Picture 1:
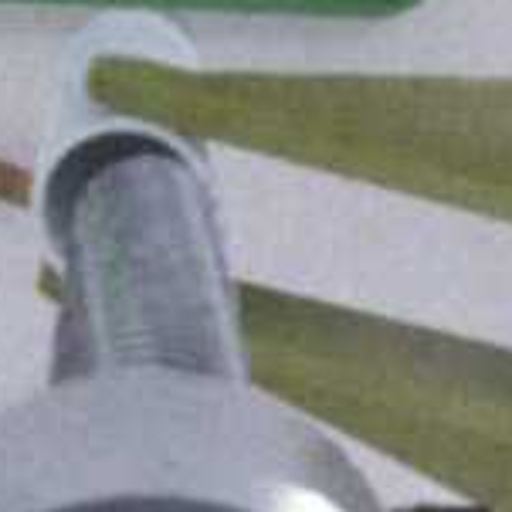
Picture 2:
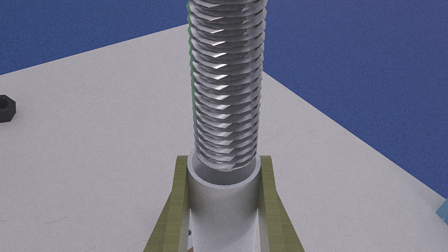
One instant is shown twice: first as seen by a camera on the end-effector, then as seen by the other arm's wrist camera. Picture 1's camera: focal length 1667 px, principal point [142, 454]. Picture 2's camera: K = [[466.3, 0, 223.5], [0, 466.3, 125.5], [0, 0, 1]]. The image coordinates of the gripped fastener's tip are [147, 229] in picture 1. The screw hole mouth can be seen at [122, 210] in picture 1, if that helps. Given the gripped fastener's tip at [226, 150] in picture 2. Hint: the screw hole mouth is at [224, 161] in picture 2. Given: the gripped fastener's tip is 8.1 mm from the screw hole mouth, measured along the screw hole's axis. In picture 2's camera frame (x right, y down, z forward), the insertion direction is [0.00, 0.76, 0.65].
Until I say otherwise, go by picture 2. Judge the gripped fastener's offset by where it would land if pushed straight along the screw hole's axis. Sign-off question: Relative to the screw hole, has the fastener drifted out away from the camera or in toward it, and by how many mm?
In toward the camera, 3 mm

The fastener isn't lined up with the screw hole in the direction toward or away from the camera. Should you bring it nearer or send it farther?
Farther

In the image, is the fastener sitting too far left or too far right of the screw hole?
Right

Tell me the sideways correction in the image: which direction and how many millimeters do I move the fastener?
Left, 1 mm
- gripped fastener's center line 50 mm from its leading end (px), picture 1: [147, 374]
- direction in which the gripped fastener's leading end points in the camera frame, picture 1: [0.00, -0.41, 0.91]
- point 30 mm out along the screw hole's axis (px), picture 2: [224, 87]
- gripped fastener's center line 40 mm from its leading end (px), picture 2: [226, 38]
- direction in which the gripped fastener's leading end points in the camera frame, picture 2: [0.00, 0.76, 0.65]
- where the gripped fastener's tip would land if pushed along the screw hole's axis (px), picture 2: [226, 168]
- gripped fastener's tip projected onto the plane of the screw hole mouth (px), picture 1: [148, 212]

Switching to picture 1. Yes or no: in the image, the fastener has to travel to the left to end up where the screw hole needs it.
Yes

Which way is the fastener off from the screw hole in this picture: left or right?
right
